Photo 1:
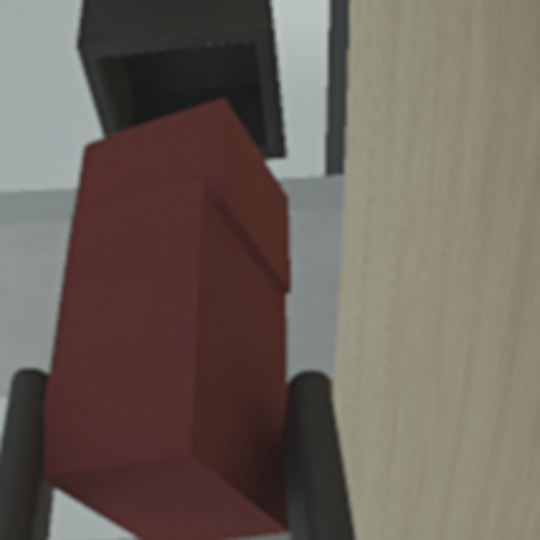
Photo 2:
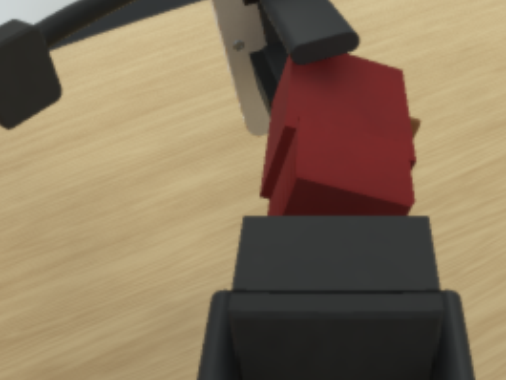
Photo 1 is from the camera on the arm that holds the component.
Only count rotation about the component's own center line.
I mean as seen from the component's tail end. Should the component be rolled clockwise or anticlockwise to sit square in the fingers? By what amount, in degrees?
28° clockwise
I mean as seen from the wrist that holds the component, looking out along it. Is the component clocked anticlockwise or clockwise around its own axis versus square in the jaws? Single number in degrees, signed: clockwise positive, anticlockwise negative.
-28
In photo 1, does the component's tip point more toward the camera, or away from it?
away
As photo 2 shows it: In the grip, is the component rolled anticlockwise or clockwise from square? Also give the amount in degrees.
28° clockwise
